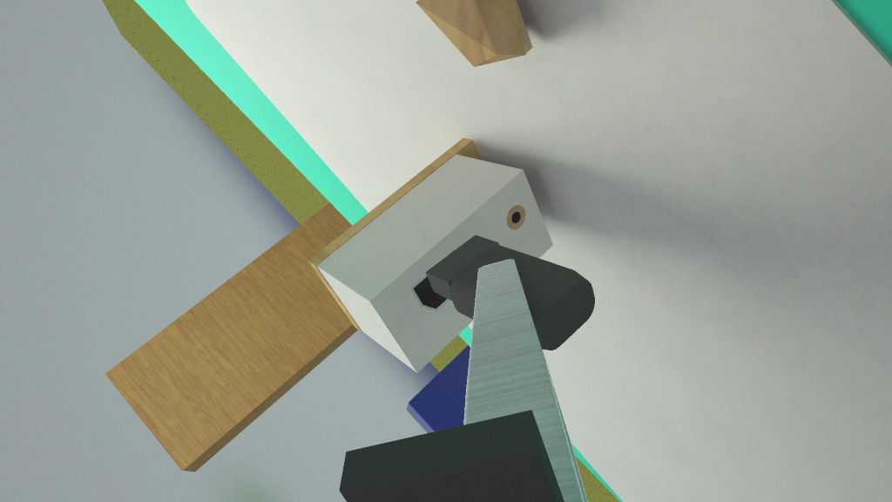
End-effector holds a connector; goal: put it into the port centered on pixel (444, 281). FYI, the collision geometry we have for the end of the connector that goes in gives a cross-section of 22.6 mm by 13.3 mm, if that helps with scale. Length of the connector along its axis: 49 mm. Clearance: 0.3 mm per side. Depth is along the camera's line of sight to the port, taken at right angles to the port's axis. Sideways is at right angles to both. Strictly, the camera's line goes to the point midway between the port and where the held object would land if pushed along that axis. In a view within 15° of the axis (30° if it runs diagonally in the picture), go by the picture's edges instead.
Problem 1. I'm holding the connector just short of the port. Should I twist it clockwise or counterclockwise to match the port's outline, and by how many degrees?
Counterclockwise, 7 degrees.
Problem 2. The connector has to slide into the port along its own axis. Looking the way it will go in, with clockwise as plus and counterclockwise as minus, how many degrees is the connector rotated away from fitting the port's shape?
+7°
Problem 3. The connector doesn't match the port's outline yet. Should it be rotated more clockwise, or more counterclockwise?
It should be rotated more counterclockwise.
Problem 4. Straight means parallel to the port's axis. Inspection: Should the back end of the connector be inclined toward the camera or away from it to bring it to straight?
The back end should be inclined 2° toward the camera.
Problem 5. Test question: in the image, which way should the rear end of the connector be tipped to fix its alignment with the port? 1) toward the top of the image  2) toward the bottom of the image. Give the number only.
2
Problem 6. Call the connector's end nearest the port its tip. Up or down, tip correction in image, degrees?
Up 2°
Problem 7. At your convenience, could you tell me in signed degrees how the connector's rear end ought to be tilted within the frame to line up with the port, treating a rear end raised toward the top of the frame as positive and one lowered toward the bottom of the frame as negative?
-2°
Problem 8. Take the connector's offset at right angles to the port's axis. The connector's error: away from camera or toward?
Toward the camera.
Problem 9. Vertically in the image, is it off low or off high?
High
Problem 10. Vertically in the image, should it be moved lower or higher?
Lower
